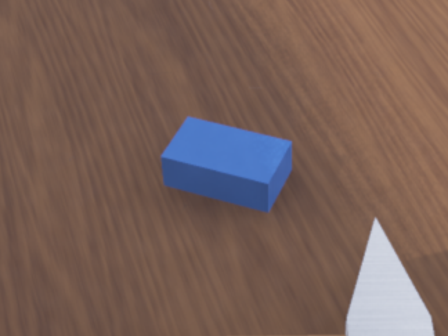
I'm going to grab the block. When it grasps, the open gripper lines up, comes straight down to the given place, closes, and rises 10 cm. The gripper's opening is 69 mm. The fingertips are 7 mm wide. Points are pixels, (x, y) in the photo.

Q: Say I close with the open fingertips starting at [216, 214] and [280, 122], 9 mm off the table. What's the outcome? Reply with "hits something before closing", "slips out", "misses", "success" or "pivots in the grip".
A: success
